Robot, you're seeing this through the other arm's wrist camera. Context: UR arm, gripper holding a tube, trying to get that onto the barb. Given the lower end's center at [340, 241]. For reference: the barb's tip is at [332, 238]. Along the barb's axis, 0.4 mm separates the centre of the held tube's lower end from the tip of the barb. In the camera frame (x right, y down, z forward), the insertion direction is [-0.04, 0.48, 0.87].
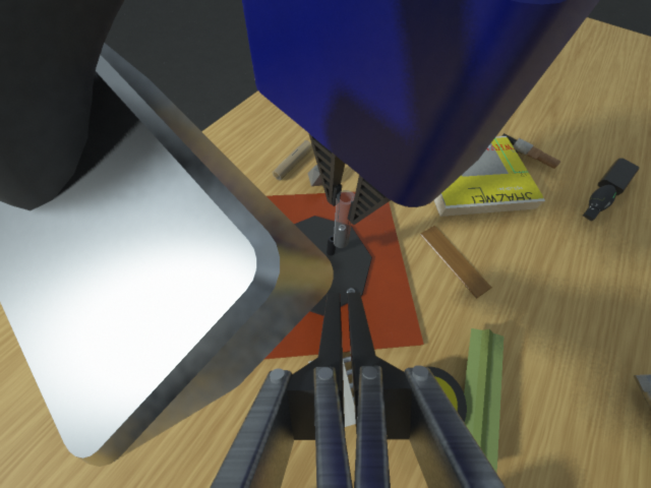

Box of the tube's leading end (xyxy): [333, 235, 348, 248]
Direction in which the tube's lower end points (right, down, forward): [-0.01, 0.51, 0.86]
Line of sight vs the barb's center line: 29 degrees
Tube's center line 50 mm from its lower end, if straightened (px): [348, 201]
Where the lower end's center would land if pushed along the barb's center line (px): [340, 242]

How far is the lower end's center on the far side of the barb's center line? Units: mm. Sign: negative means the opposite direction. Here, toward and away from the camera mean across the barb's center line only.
-1.8

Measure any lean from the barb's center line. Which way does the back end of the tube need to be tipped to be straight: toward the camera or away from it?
The back end needs to be tipped toward the camera.
